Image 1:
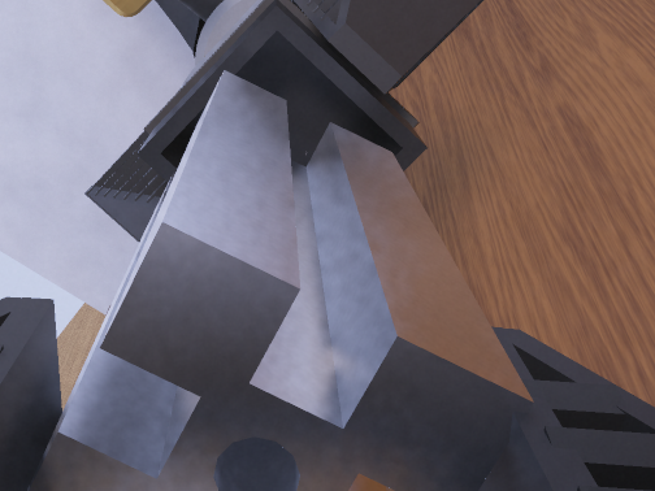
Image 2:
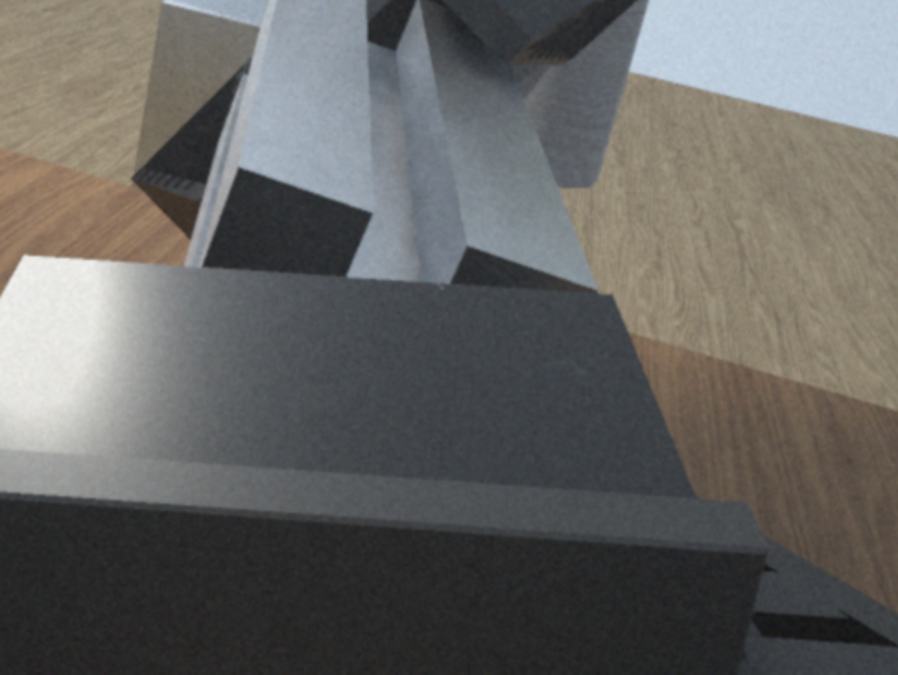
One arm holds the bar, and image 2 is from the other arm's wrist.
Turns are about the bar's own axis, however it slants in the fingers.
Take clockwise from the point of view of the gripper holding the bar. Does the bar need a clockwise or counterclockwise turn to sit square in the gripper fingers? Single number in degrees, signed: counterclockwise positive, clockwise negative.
+24

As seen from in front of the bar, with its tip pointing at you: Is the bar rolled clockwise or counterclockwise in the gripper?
counterclockwise
